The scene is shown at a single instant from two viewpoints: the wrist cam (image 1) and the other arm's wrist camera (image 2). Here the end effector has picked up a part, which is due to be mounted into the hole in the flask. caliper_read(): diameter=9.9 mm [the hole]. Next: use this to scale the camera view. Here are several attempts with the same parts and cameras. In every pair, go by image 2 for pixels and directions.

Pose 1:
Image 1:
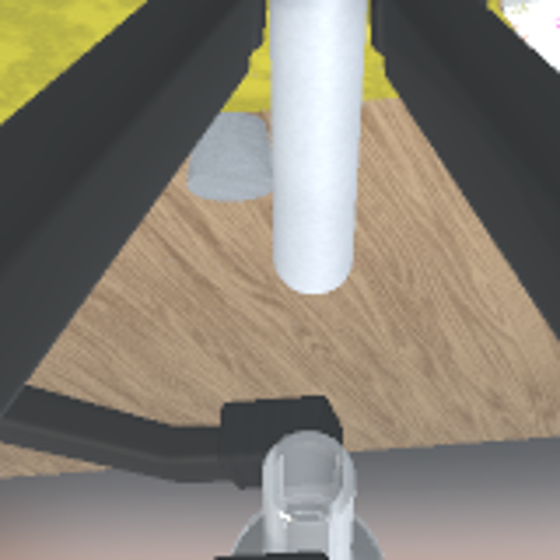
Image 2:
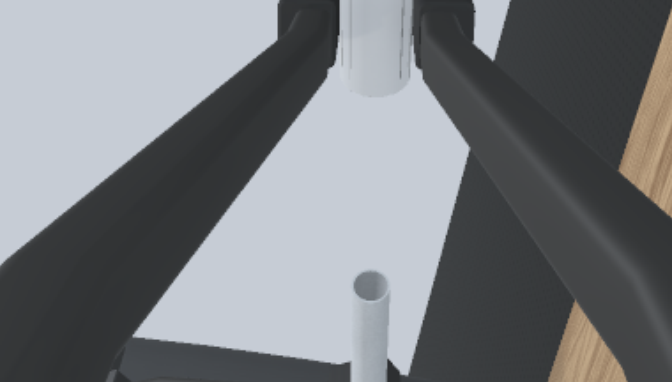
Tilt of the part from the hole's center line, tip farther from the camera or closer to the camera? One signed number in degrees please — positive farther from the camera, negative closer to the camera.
0.0

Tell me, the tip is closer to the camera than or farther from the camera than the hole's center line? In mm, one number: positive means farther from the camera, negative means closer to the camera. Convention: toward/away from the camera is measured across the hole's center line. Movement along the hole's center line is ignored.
0

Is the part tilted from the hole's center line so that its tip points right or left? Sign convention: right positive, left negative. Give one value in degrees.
0.0

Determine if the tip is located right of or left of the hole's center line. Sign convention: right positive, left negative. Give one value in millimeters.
0

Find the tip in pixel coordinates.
[370, 285]

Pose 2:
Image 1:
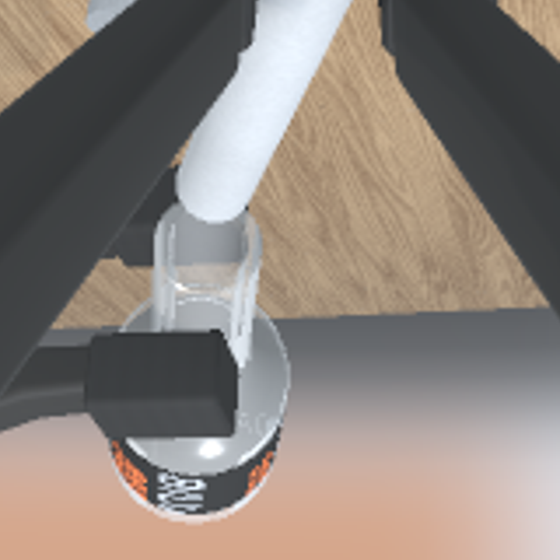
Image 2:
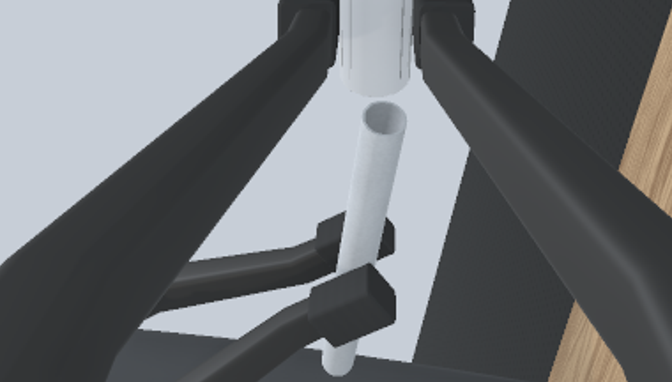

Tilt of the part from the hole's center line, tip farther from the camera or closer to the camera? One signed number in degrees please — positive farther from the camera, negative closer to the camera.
-7.7

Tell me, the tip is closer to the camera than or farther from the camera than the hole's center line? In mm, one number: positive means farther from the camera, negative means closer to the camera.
0

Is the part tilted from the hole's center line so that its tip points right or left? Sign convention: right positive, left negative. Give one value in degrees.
+6.0

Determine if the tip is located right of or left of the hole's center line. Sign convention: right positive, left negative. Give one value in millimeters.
+2

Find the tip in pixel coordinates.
[384, 118]

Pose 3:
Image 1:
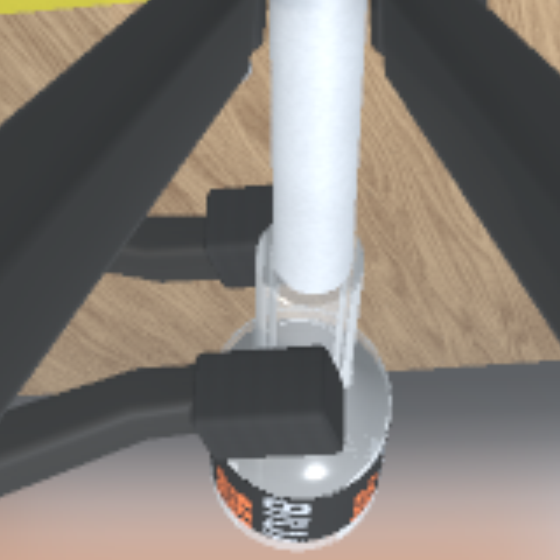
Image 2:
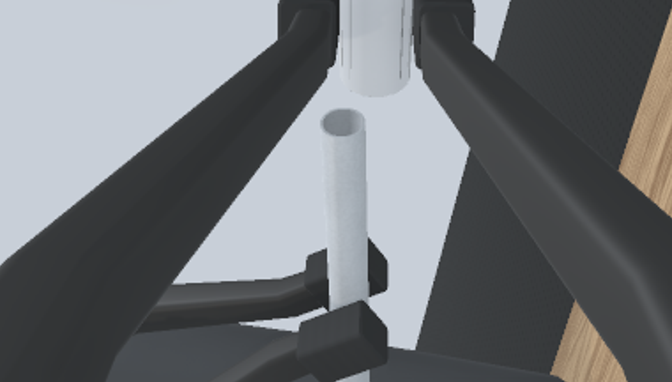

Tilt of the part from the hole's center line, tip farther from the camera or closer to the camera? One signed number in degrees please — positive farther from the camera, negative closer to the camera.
+1.6

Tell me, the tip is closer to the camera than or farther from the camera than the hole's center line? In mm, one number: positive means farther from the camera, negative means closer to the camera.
0

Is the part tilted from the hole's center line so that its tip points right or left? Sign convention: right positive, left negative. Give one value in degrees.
-1.3

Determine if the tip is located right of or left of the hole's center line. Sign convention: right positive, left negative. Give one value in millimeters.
-6

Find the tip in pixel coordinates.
[342, 122]

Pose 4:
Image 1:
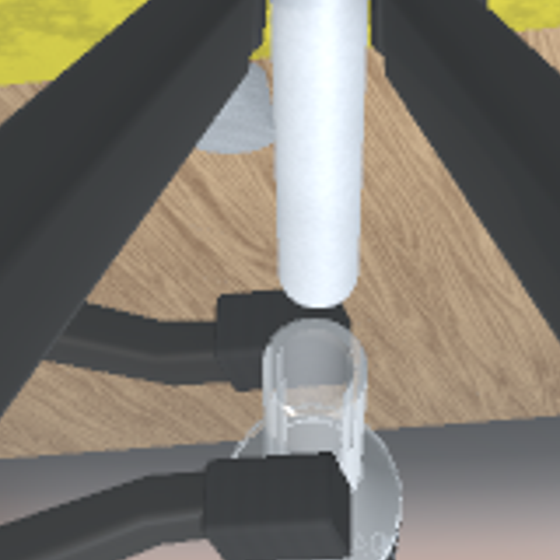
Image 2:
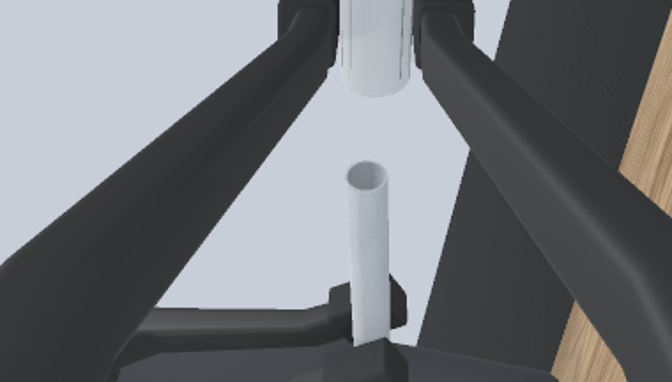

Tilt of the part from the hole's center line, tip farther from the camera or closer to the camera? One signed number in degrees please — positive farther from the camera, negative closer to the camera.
+0.6

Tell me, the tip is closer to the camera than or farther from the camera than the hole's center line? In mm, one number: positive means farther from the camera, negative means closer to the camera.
0

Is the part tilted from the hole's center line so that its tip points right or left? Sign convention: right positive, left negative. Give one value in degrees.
-2.0

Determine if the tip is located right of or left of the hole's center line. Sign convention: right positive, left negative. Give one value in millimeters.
-1

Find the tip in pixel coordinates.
[366, 175]

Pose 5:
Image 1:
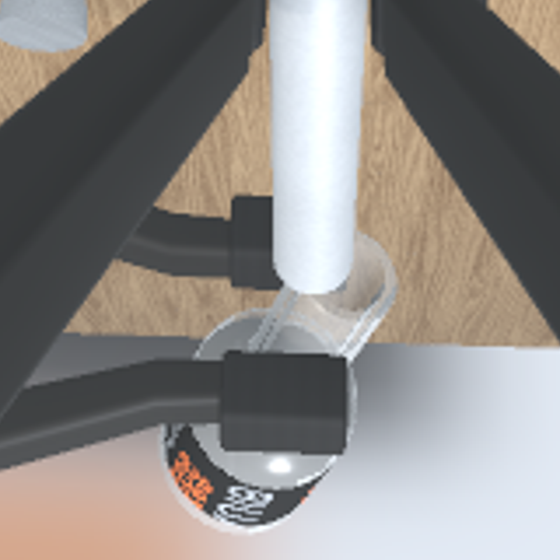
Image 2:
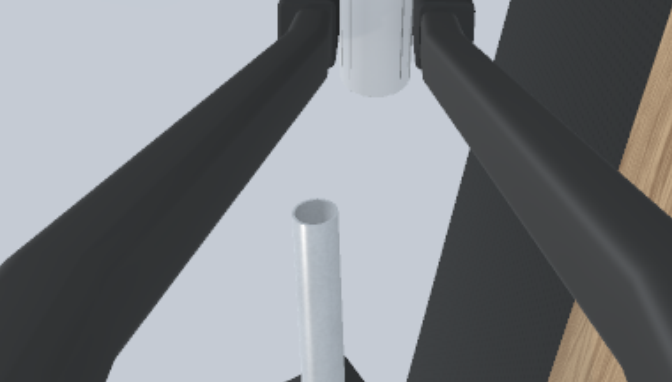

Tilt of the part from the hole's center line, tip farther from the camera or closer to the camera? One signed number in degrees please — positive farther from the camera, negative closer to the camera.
+14.5

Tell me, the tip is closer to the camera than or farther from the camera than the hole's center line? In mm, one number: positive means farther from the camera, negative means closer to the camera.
-11

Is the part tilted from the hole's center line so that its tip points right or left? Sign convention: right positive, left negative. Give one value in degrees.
-1.5

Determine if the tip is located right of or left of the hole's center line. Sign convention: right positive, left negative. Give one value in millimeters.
-12

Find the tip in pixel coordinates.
[315, 211]

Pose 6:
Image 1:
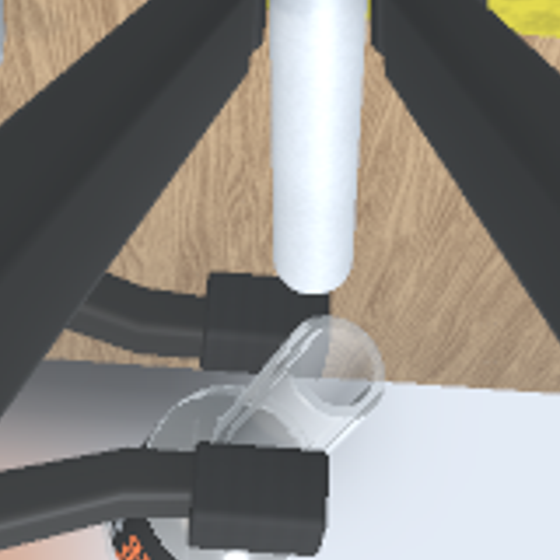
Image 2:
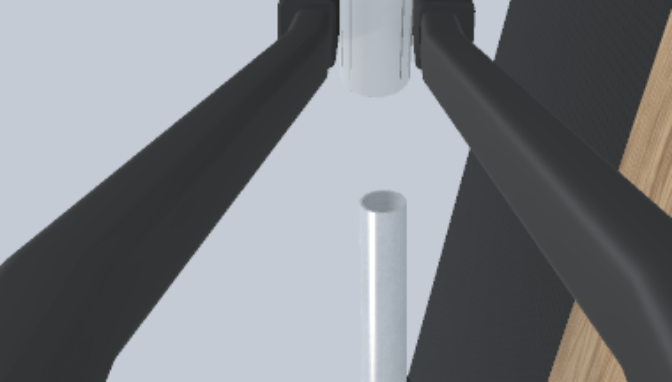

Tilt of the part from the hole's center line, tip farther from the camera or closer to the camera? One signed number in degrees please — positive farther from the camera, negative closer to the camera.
+19.5

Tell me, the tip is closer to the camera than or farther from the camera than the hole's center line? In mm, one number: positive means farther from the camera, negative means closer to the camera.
-11

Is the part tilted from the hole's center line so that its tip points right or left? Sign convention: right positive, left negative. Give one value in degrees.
-1.7

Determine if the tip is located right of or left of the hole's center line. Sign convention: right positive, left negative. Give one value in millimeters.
+2

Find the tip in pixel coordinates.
[383, 201]
